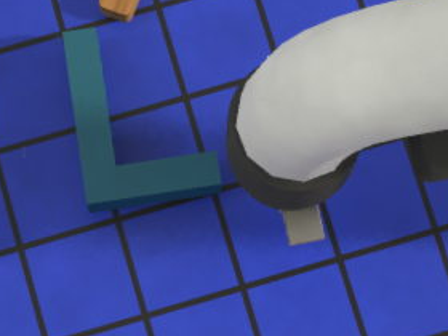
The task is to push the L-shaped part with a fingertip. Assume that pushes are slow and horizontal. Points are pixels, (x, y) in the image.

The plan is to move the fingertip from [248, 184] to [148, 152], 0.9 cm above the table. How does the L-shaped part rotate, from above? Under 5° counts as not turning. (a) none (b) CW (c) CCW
a
